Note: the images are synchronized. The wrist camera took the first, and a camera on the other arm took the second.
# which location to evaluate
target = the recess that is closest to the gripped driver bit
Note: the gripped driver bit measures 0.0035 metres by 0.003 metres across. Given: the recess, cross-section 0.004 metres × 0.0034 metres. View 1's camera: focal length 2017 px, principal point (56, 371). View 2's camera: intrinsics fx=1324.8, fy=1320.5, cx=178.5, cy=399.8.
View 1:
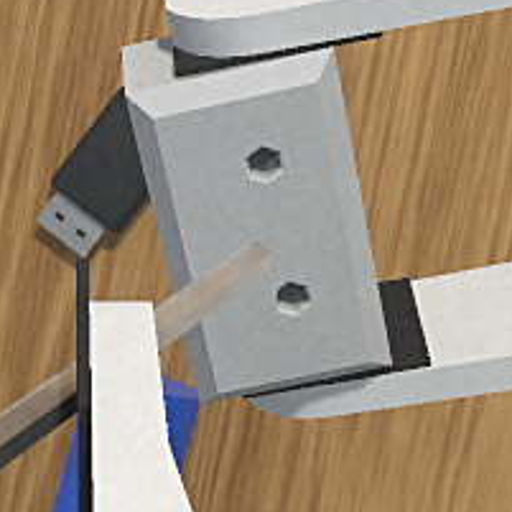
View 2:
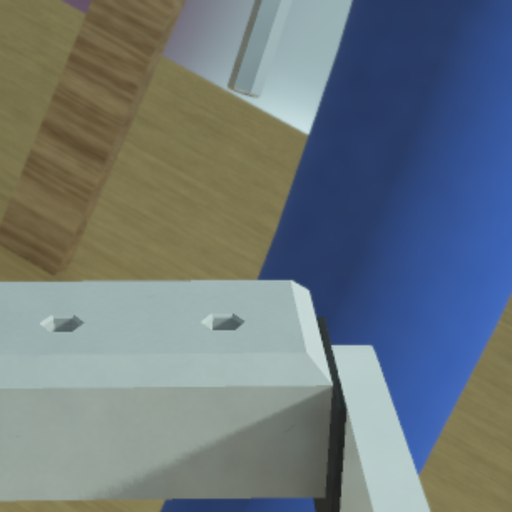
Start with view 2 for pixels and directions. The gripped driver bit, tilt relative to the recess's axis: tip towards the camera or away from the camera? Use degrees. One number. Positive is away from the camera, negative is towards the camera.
-21
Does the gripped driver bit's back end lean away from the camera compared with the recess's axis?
yes
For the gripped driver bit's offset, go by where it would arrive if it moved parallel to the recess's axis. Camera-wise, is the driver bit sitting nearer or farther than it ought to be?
farther
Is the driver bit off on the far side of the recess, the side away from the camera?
Yes
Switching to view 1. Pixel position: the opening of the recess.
(264, 164)
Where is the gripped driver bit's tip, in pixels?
(257, 258)
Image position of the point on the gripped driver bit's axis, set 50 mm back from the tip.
(63, 395)
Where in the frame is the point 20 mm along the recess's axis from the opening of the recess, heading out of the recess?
(282, 249)
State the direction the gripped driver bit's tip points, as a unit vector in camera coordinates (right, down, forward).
[0.38, -0.26, 0.89]
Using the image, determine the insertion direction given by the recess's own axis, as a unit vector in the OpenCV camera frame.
[0.00, -0.51, 0.86]
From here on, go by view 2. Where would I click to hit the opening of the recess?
(223, 321)
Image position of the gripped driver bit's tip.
(243, 93)
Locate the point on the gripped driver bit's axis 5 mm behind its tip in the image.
(259, 43)
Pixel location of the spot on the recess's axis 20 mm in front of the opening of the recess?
(226, 139)
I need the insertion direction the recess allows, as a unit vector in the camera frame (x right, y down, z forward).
[0.00, 0.87, 0.49]
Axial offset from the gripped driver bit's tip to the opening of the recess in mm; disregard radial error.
23.8 mm
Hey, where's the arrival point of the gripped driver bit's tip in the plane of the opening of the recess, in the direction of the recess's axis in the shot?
(237, 311)
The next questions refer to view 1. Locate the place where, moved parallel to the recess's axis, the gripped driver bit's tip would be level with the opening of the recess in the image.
(238, 156)
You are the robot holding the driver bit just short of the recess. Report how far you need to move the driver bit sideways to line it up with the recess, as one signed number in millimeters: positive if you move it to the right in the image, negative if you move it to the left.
+2.6 mm
